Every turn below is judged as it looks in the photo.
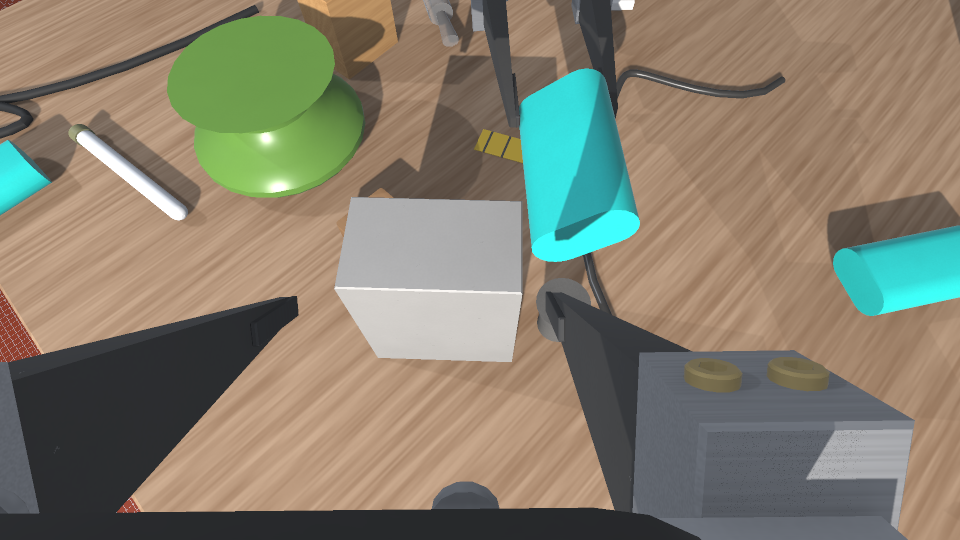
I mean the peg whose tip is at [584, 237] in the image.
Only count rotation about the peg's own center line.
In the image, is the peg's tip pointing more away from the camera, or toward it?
Toward
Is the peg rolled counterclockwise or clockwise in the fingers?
Counterclockwise
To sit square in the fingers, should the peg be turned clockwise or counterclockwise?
Clockwise
